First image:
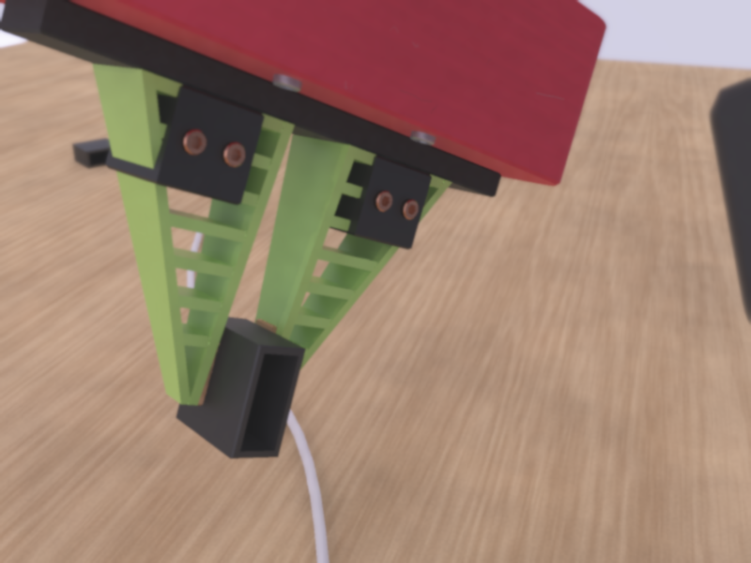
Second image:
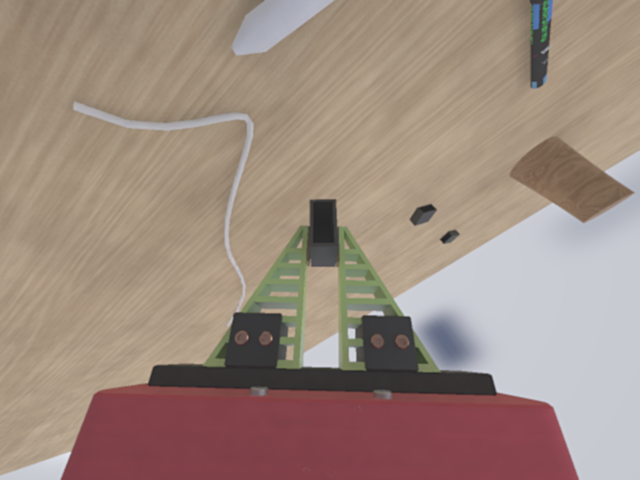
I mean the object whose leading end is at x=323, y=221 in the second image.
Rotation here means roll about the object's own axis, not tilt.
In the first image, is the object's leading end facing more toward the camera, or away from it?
Toward
